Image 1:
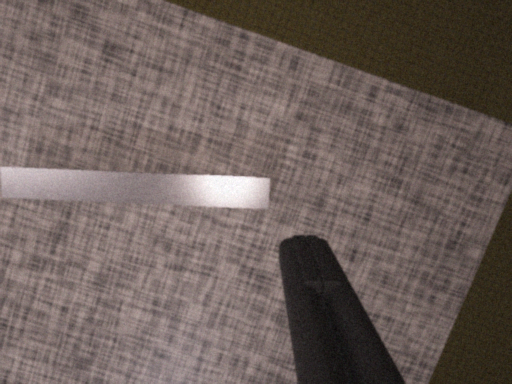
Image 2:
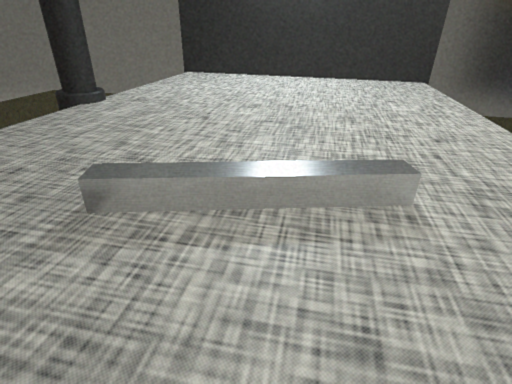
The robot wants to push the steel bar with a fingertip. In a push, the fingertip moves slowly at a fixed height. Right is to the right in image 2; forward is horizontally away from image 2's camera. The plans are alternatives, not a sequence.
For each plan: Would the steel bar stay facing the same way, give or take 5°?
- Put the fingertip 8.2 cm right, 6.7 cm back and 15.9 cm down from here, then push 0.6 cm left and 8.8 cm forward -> No.
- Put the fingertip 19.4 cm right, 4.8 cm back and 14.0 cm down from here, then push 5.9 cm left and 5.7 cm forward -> Yes.
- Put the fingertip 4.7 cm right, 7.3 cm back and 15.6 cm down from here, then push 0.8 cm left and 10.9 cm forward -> No.
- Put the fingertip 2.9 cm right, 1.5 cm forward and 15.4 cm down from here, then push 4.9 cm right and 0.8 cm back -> Yes.
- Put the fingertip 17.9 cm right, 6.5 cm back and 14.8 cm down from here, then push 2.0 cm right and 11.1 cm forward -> No.
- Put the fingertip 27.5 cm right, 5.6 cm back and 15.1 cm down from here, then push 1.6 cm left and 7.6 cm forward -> No.
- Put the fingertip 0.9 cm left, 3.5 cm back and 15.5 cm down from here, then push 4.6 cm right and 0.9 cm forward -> Yes.
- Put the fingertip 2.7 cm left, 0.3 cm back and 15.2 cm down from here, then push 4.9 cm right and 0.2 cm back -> Yes.
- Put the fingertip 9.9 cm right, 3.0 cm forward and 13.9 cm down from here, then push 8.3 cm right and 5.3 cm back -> Yes.
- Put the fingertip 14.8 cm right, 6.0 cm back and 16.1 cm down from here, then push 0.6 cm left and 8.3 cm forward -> No.
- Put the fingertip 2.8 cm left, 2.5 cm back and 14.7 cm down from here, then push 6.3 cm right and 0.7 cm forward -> Yes.
